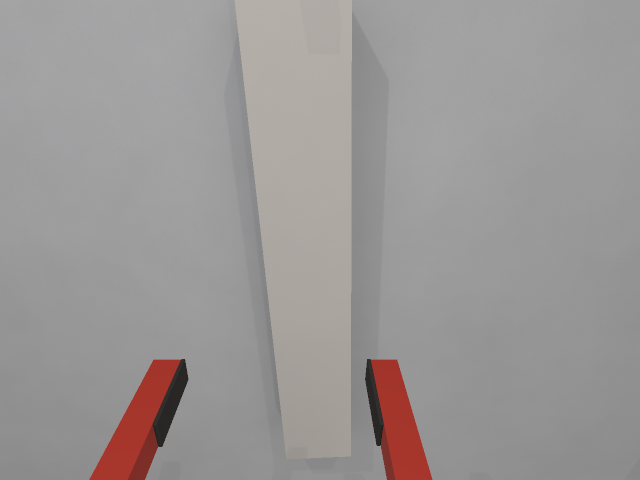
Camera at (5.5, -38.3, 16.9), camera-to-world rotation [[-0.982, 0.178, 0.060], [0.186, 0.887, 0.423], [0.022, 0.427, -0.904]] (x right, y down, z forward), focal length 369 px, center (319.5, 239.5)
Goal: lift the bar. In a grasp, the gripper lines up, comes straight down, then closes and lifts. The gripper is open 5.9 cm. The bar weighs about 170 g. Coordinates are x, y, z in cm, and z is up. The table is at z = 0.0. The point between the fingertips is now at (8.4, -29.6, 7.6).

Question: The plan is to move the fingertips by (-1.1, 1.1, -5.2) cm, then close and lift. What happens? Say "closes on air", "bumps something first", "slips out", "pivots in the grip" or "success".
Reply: closes on air
